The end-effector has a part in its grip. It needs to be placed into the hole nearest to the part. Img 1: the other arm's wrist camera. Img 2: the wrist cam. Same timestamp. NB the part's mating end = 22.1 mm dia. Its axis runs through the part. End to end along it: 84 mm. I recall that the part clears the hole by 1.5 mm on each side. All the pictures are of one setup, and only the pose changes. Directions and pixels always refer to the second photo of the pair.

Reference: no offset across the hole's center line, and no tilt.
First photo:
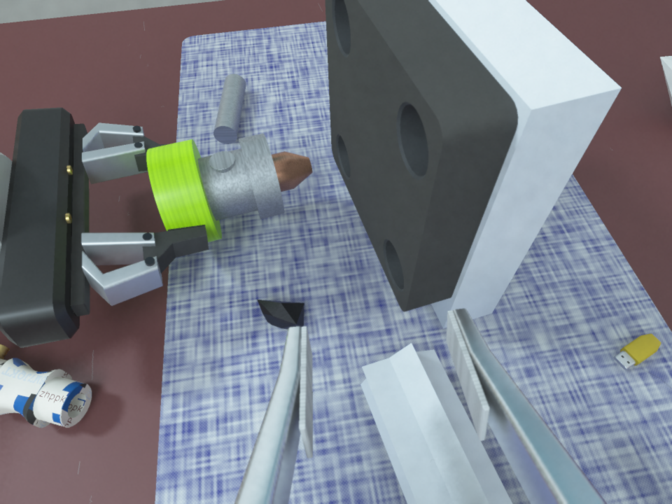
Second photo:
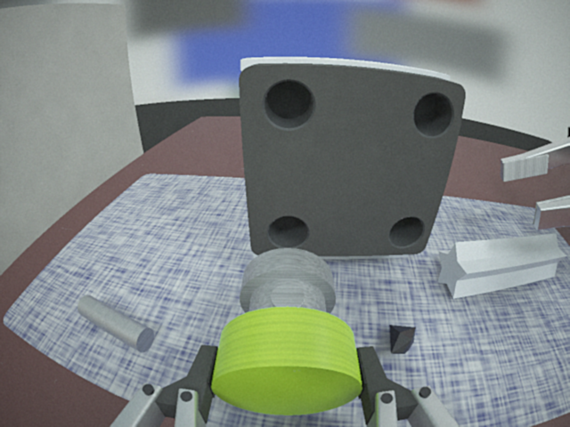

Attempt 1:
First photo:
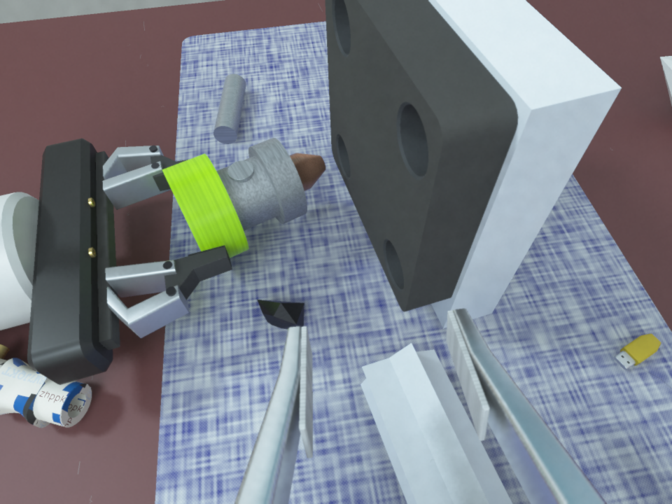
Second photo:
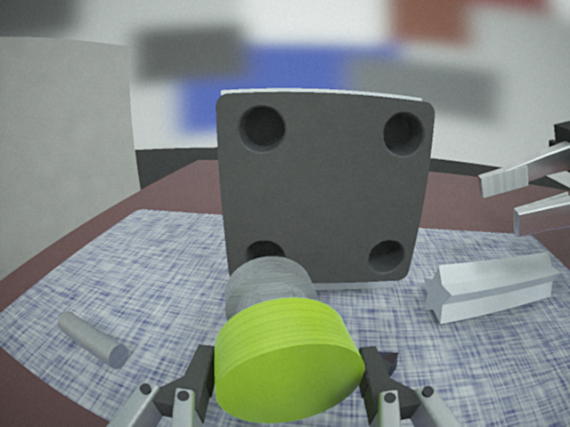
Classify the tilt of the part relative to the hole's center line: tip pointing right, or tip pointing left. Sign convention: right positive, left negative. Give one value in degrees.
-12
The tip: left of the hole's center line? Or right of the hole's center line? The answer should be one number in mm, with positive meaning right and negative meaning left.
0.1
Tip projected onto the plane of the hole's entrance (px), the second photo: (265, 259)
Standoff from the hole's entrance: 13.0 mm
